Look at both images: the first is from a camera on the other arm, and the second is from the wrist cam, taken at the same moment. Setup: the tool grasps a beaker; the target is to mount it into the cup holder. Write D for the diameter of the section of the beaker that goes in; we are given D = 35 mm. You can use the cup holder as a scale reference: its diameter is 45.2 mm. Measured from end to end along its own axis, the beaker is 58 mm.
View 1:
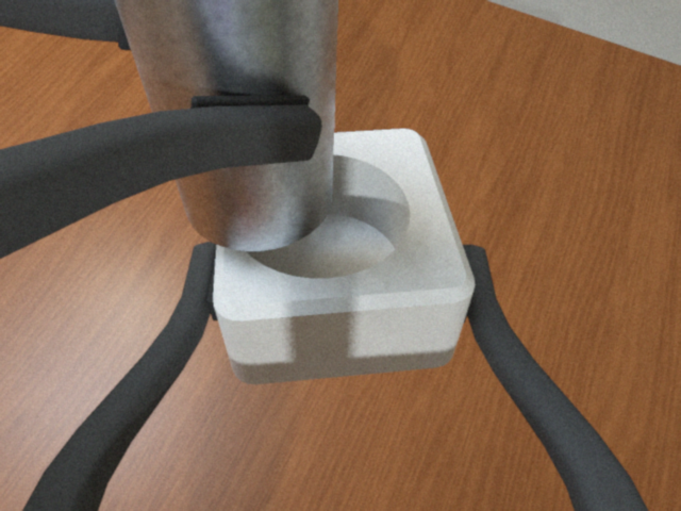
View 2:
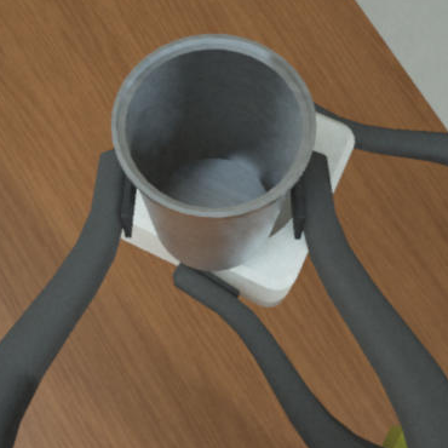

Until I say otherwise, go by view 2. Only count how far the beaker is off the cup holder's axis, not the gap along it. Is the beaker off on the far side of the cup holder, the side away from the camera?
No
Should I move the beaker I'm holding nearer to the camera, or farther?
I should move it farther.
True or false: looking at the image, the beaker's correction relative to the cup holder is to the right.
True
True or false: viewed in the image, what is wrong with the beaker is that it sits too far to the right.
False
